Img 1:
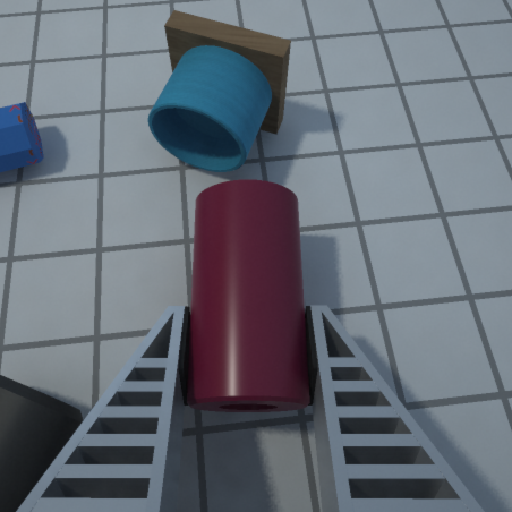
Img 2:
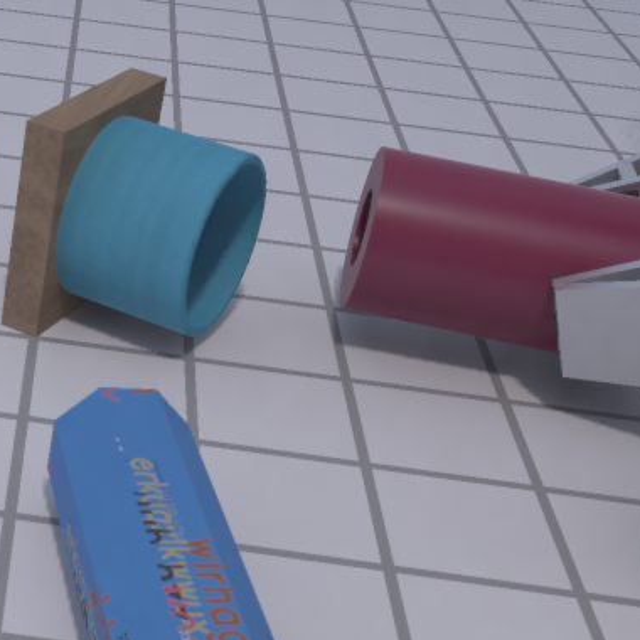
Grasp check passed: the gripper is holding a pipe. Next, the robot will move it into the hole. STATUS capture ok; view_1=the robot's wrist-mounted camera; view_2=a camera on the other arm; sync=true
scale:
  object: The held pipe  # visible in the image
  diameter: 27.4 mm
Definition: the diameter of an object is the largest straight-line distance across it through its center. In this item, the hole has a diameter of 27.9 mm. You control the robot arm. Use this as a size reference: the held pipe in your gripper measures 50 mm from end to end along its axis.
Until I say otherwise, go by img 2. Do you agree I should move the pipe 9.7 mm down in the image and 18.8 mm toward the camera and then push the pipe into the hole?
Not yet. Swing the pipe's tail end 6 degrees down in the image and 20 degrees toward the camera, pivoting on its tip. Then make that move, and slide it straight in.
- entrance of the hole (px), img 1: (196, 141)
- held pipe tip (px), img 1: (246, 204)
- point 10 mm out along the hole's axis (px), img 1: (182, 168)
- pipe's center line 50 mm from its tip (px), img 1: (248, 405)
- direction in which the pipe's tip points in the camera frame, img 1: [0.00, -0.89, 0.46]
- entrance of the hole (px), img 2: (225, 247)
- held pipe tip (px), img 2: (361, 228)
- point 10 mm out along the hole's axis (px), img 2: (283, 266)
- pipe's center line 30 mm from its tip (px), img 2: (542, 265)
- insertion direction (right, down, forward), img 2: [-0.83, -0.36, 0.41]
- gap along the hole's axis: 15.1 mm
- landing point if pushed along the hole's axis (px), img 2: (277, 201)
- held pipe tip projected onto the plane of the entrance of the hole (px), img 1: (265, 159)

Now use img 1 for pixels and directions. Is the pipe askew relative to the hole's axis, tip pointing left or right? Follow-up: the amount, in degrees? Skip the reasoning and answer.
left, 20 degrees

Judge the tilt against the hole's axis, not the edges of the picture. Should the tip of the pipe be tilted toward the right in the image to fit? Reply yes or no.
yes

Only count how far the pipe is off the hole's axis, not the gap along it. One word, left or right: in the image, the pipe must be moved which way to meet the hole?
left

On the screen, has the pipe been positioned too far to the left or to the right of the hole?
It has been positioned too far to the right.
